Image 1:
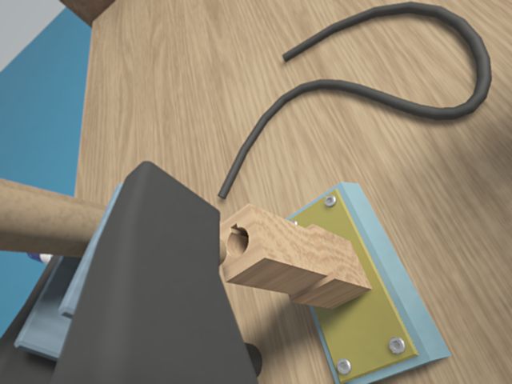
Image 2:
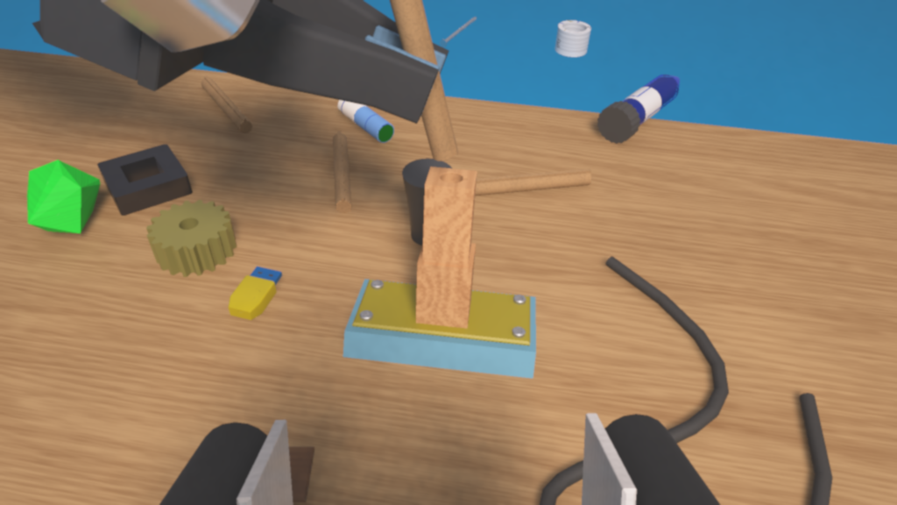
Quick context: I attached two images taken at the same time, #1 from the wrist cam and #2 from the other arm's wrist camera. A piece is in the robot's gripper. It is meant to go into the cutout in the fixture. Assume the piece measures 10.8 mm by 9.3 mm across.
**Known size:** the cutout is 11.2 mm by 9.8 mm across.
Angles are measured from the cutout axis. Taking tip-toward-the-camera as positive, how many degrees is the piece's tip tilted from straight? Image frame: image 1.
-18 degrees
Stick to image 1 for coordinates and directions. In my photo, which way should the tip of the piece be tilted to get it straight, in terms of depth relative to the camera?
Toward the camera
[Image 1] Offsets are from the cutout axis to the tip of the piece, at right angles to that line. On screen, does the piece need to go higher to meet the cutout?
Yes
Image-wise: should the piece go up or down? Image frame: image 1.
Up
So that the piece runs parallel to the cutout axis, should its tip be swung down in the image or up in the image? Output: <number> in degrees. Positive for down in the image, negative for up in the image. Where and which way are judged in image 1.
2
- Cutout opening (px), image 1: [237, 242]
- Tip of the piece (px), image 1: [213, 252]
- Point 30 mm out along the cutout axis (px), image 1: [159, 217]
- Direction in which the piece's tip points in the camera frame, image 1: [0.40, 0.23, 0.88]
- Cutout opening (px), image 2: [451, 177]
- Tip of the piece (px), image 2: [443, 154]
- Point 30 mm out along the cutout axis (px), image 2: [455, 108]
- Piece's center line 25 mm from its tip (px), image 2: [429, 102]
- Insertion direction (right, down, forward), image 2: [-0.05, 0.84, 0.54]
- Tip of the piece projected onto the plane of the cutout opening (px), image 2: [442, 173]
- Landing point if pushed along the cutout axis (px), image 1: [233, 257]
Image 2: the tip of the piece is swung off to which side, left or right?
right
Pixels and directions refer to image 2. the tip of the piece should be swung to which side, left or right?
left
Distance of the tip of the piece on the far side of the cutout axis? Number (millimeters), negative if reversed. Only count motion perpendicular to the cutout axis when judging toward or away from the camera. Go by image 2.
3
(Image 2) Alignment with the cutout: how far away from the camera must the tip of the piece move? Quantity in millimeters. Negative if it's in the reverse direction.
-3
